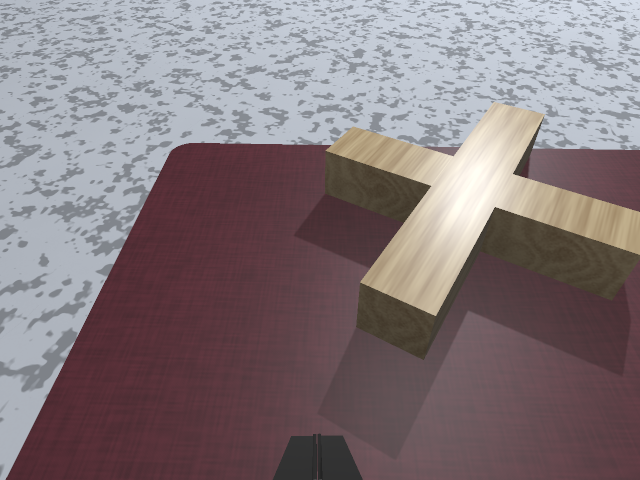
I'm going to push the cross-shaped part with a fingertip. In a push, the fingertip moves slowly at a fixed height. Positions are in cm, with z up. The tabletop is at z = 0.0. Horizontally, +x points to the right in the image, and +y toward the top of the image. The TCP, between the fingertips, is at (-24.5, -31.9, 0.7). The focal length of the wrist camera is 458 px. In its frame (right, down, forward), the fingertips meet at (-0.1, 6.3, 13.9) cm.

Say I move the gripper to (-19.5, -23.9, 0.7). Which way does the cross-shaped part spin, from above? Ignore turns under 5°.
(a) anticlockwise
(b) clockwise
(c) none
c

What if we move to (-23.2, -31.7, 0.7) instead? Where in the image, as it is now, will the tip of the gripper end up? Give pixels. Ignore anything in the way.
(357, 443)

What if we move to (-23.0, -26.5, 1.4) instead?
(357, 294)
